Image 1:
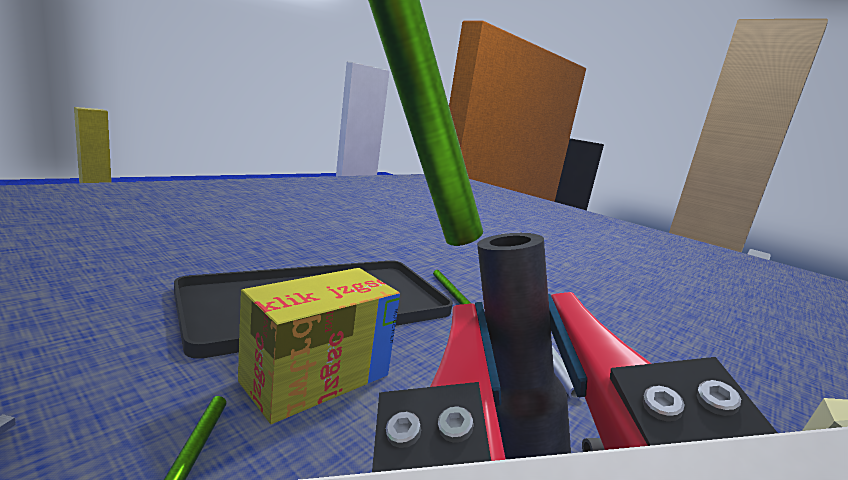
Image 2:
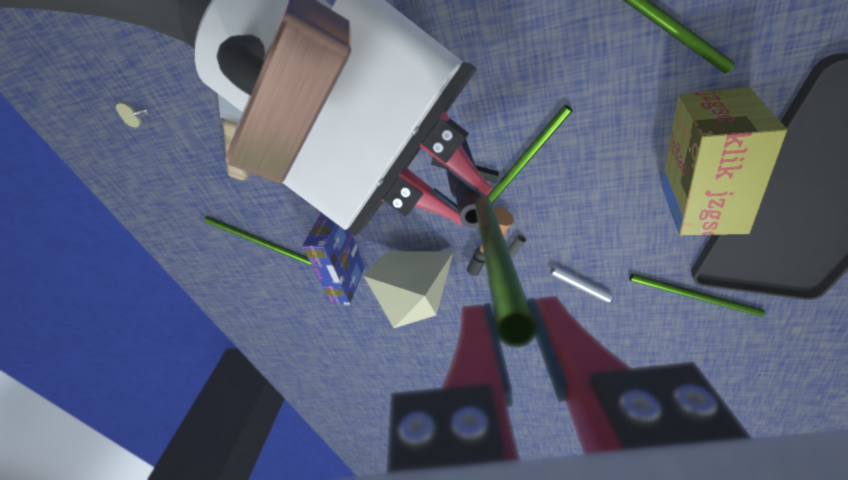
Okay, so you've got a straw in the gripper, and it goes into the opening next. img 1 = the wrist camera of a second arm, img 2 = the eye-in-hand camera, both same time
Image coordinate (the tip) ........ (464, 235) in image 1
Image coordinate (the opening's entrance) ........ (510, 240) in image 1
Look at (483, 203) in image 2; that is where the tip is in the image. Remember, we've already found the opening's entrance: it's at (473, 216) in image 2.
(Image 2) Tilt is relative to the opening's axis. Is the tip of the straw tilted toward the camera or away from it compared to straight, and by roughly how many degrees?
Away from the camera, 17°

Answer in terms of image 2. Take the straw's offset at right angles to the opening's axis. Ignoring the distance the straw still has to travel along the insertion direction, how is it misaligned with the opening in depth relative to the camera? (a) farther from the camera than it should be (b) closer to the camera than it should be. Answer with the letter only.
b
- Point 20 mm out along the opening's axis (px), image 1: (501, 146)
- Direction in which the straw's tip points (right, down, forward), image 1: [0.29, 0.86, 0.42]
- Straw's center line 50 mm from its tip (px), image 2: (489, 228)
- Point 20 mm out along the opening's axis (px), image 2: (478, 236)
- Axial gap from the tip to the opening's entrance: 0.0028 m
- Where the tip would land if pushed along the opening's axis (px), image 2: (482, 201)
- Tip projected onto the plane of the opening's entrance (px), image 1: (465, 248)
